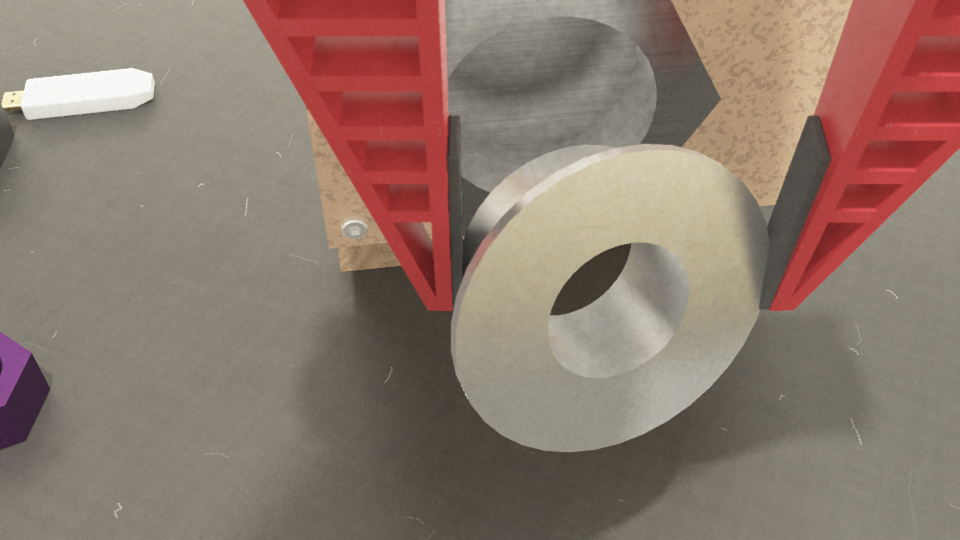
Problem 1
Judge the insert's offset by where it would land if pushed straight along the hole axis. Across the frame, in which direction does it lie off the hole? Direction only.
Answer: left

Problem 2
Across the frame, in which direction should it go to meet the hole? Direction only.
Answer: right

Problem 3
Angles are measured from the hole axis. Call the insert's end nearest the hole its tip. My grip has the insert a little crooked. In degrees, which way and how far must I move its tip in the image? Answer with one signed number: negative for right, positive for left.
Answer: -16°

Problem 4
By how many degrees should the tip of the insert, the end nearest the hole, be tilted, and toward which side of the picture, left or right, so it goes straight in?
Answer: 16° to the right

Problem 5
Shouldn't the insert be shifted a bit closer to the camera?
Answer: Yes

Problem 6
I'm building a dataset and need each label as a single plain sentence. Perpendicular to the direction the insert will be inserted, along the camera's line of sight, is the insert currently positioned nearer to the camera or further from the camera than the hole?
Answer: It is positioned further from the camera.

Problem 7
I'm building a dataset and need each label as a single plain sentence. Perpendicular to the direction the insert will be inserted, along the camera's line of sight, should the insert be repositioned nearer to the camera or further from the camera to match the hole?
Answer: It should be repositioned nearer to the camera.

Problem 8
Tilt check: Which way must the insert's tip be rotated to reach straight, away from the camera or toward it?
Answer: The tip must be rotated 10° toward the camera.
